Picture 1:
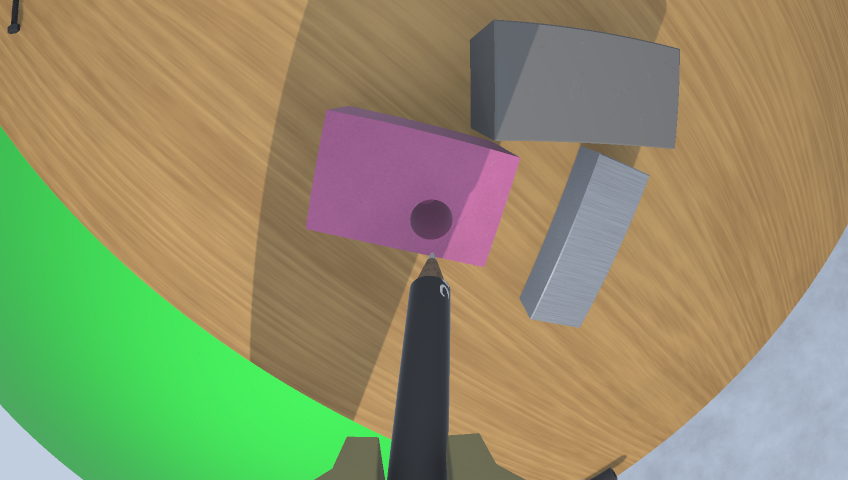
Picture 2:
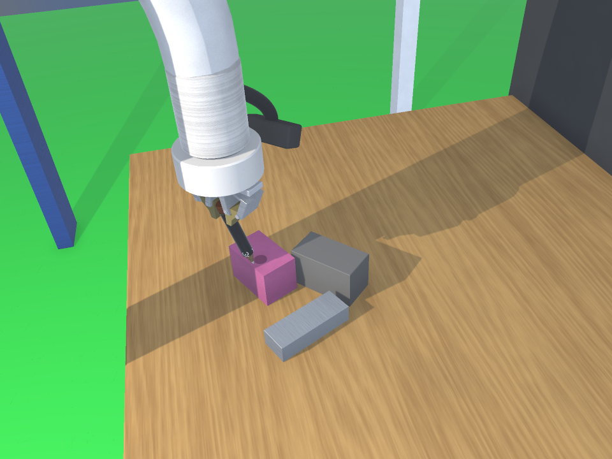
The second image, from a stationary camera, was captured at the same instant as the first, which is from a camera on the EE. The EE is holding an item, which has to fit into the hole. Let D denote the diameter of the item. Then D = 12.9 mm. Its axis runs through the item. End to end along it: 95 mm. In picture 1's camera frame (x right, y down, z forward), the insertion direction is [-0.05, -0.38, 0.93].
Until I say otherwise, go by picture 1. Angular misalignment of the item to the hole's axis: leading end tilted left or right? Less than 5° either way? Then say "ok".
Right
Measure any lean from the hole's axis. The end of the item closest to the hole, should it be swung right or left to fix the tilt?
It should be swung left.
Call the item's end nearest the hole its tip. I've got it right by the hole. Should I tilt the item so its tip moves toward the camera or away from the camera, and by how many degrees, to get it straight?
Tip away from the camera, 13°
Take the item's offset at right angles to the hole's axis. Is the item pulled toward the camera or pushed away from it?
pushed
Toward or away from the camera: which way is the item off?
Away from the camera
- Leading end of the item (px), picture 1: [432, 253]
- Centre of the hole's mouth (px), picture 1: [431, 219]
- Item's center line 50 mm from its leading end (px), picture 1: [424, 374]
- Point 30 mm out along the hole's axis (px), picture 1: [438, 255]
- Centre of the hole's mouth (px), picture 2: [260, 259]
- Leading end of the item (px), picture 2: [253, 263]
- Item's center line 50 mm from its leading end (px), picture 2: [237, 233]
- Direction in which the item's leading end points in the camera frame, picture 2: [0.27, 0.66, 0.70]
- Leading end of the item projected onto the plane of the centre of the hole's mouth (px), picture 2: [253, 265]
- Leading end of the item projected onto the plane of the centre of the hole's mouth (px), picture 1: [431, 250]
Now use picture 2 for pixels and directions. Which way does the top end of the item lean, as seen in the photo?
Left
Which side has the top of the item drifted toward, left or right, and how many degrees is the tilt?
Left, 14°
